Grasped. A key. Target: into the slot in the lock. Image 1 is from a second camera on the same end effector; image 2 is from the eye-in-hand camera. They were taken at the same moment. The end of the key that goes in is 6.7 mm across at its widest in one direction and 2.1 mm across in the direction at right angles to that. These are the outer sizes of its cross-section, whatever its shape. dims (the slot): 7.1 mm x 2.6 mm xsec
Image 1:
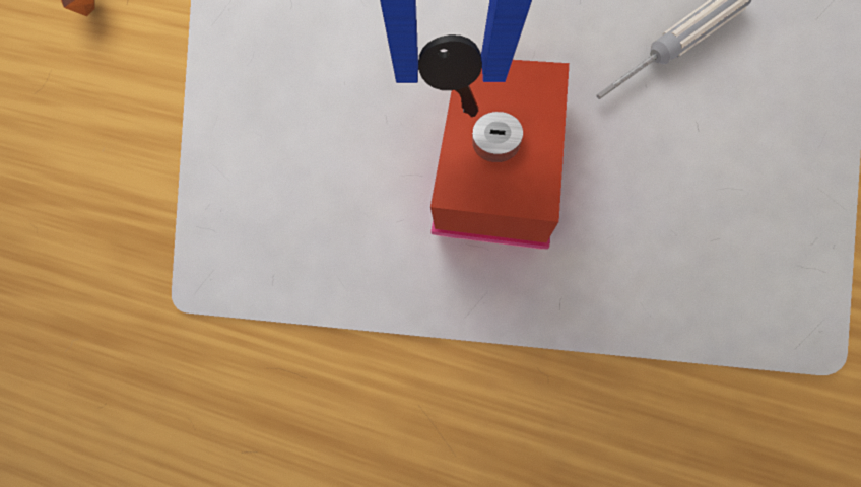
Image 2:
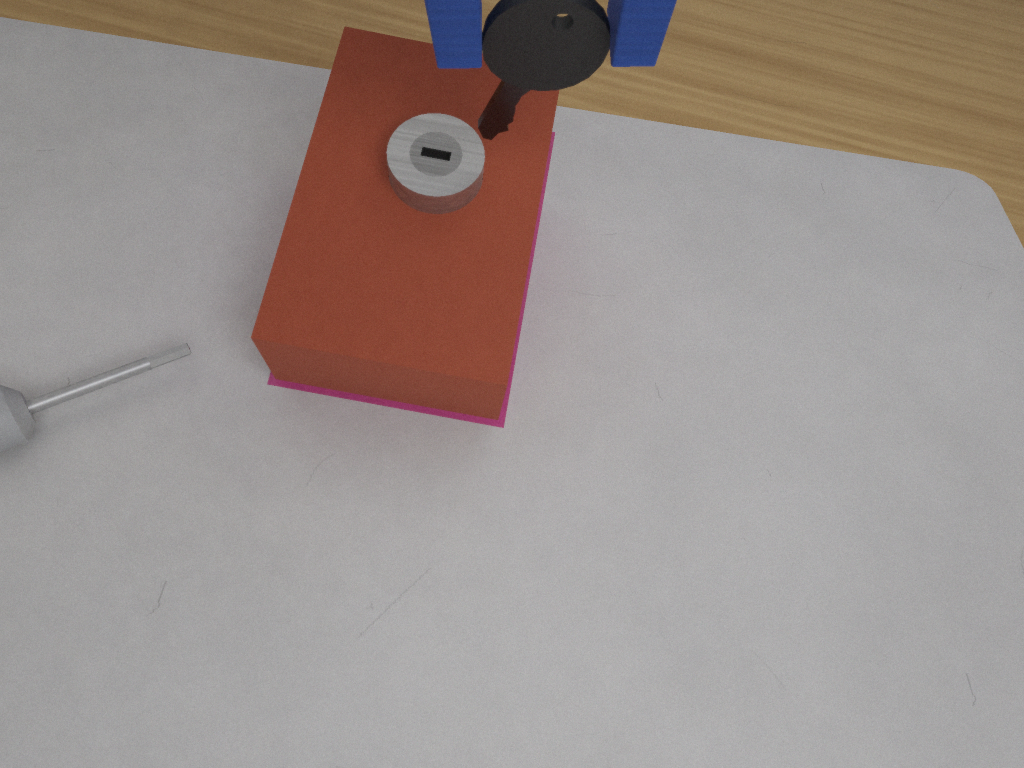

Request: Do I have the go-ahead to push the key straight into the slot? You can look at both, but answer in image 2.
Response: Not yet. Tilt the key's tail end 17° to the left, pivoting on its tip. Twist it 10° clockwise, as seen from its tail end. Shift the key 11.7 mm to the left and 1.9 mm further from the camera. Then slide it straight in.
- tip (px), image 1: (473, 114)
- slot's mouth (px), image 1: (497, 132)
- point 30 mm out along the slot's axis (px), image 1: (503, 87)
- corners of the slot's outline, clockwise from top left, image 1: (490, 129), (505, 130), (504, 135), (489, 133)
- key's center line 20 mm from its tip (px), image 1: (459, 85)
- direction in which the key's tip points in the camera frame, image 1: [0.38, 0.32, 0.87]
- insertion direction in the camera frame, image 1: [0.08, 0.33, 0.94]
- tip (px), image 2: (487, 135)
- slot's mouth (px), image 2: (436, 154)
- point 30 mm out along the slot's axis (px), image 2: (435, 64)
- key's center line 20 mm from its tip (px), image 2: (522, 79)
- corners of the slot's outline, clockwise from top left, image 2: (422, 146), (451, 152), (449, 161), (420, 155)
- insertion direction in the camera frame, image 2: [-0.08, 0.32, 0.94]
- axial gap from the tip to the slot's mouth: 11.1 mm
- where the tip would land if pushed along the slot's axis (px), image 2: (484, 164)
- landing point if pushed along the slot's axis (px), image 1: (472, 129)
